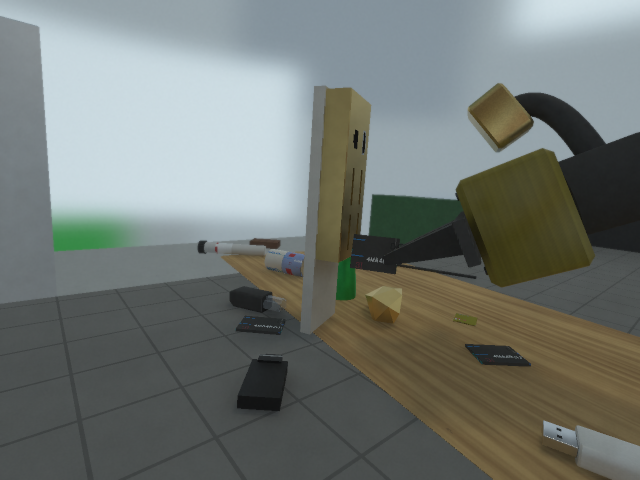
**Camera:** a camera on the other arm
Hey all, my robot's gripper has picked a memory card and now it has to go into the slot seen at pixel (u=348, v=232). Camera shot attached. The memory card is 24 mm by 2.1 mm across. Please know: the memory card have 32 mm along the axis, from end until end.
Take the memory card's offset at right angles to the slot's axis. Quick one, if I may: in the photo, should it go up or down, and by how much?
Up, 12.7 mm
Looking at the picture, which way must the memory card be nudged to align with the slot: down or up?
Up
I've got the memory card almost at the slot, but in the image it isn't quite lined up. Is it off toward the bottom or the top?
bottom
